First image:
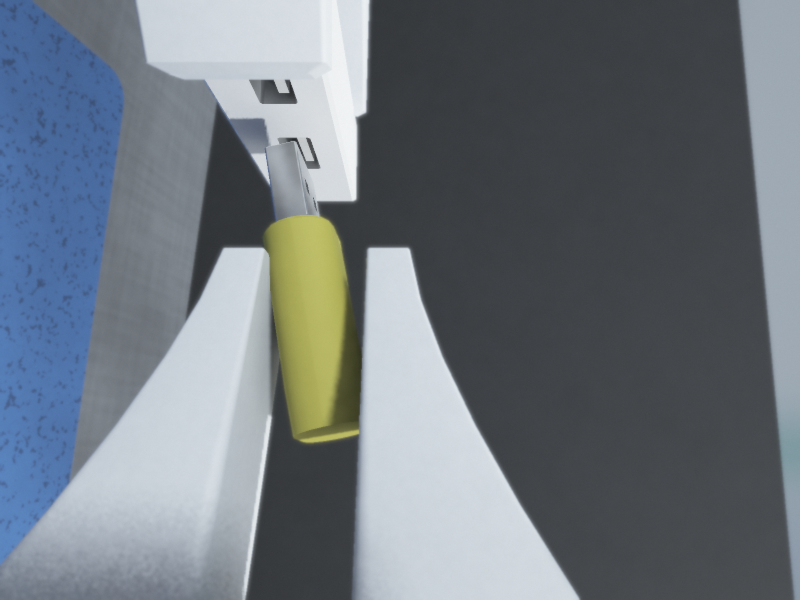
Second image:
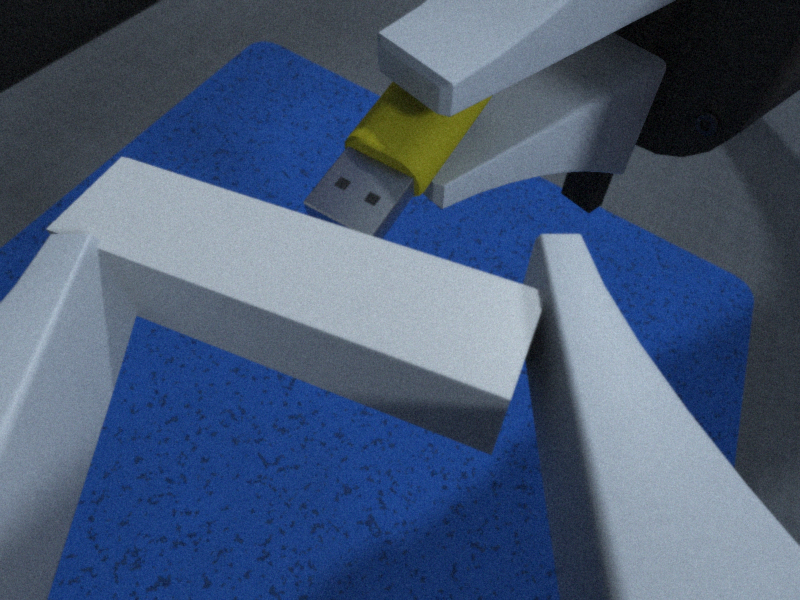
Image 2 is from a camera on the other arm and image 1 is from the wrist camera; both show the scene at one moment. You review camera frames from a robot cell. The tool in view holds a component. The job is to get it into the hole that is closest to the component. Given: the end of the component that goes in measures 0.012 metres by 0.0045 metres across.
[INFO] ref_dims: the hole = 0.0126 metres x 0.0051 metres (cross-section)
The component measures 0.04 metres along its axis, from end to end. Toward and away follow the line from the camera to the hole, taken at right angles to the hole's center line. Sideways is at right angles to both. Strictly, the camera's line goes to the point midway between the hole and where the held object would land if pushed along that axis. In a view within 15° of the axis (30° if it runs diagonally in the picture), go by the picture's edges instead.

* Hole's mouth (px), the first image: (300, 154)
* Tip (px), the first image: (290, 165)
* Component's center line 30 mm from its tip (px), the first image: (322, 359)
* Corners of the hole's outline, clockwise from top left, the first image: (276, 137), (310, 137), (321, 169), (291, 169)
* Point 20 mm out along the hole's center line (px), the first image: (297, 275)
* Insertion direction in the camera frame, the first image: [0.00, -0.99, 0.15]
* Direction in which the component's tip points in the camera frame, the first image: [-0.20, -0.93, 0.31]
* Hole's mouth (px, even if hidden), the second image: (277, 235)
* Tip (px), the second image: (337, 227)
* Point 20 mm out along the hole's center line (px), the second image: (338, 152)
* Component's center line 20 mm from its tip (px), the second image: (409, 133)
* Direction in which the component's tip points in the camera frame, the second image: [-0.53, 0.79, -0.31]
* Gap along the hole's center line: 5 mm
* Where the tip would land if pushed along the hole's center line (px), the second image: (322, 251)
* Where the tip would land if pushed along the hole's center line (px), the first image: (291, 134)
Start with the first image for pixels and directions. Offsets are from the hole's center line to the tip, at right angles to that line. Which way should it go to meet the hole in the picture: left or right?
Right
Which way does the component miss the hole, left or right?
left
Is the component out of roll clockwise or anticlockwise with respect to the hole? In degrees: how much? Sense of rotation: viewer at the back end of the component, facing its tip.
Anticlockwise, 3.3°
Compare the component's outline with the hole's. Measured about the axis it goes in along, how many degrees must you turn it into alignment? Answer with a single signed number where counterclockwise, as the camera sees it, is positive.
-3.3 degrees
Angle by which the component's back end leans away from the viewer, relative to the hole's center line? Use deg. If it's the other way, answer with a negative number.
-12.0
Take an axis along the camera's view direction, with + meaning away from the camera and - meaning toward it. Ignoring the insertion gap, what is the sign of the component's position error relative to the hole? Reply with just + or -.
-
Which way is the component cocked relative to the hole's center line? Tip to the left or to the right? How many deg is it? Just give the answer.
Left, 9.6°
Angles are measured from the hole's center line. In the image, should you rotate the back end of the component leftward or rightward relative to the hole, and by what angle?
Leftward, 9.6°
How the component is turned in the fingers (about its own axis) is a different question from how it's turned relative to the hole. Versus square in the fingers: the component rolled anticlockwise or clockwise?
Anticlockwise
